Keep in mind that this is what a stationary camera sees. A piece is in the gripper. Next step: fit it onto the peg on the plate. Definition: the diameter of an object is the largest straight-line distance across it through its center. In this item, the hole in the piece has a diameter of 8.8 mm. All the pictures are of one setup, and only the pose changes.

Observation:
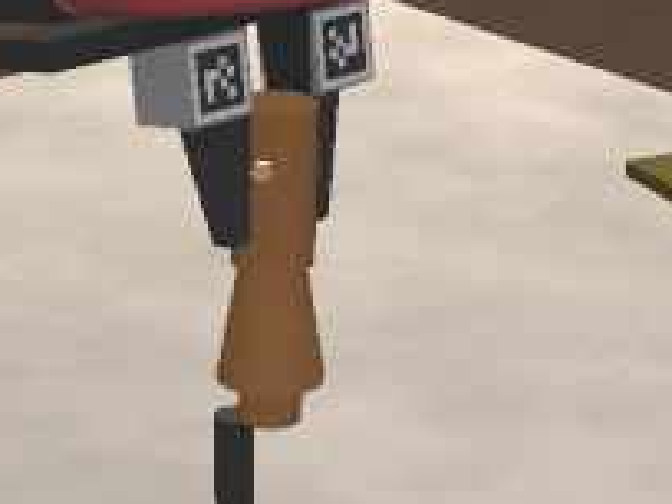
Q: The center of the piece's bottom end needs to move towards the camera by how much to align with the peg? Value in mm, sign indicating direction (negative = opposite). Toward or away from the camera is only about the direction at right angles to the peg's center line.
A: -3.6
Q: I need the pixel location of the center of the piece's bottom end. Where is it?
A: (269, 417)
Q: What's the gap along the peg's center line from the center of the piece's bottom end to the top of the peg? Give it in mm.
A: 1.0 mm

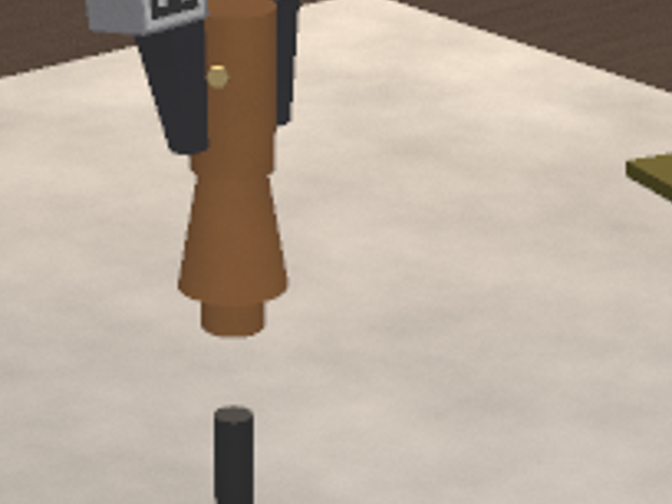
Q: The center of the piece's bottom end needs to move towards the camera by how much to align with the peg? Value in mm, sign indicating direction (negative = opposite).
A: 0.0
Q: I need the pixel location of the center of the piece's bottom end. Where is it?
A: (233, 325)
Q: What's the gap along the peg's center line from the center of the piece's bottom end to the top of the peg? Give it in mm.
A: 20.4 mm

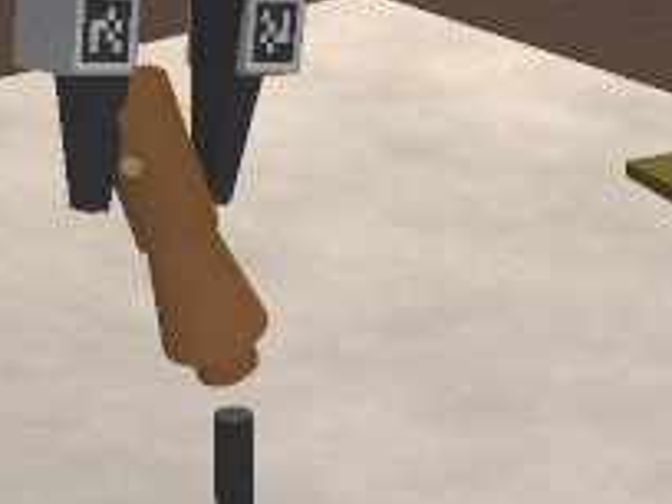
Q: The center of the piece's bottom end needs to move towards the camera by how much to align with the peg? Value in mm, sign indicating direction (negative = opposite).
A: -4.0
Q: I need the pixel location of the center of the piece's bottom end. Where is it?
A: (228, 367)
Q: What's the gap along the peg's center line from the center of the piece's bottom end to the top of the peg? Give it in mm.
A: 12.6 mm

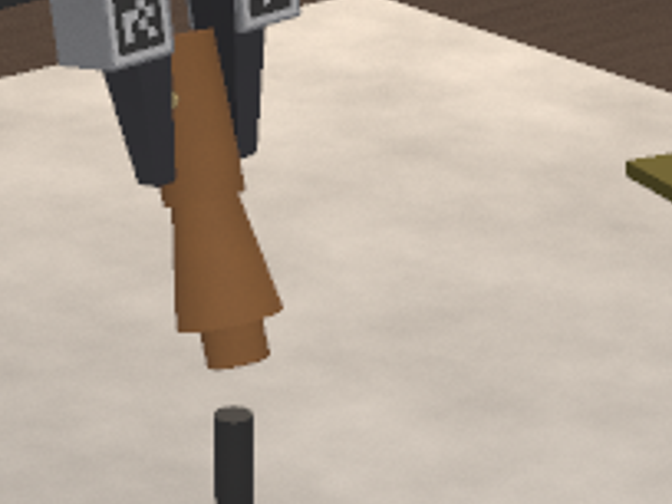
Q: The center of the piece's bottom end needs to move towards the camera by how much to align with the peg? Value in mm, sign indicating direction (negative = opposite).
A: -1.2
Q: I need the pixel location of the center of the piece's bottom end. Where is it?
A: (238, 361)
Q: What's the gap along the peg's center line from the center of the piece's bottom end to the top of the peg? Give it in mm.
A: 12.7 mm

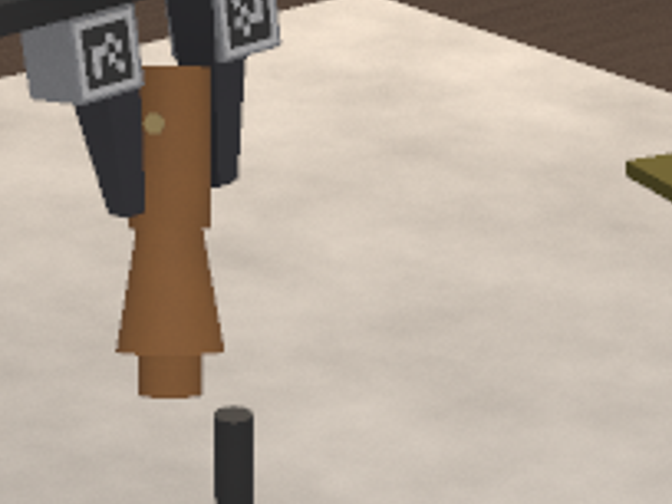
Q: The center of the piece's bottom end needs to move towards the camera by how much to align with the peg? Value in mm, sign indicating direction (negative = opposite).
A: -0.1
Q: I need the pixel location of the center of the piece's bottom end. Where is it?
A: (170, 395)
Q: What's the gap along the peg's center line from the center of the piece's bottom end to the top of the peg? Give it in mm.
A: 4.5 mm

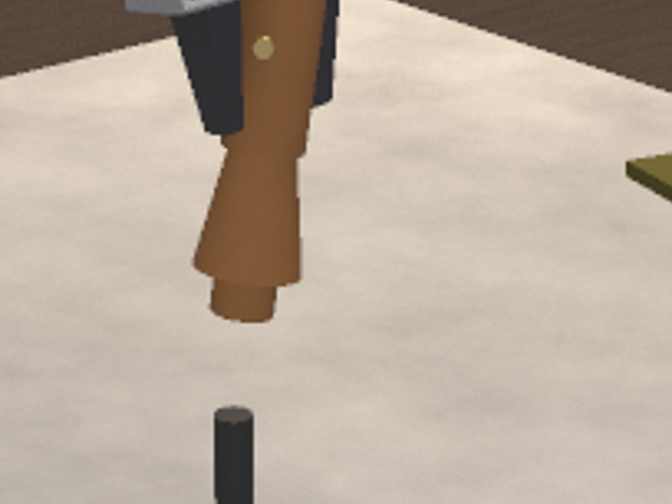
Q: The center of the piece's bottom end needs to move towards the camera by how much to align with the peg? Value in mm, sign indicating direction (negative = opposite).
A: -1.4
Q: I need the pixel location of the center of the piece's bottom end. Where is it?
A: (241, 313)
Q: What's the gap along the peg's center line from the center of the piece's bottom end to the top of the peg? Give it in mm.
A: 23.8 mm
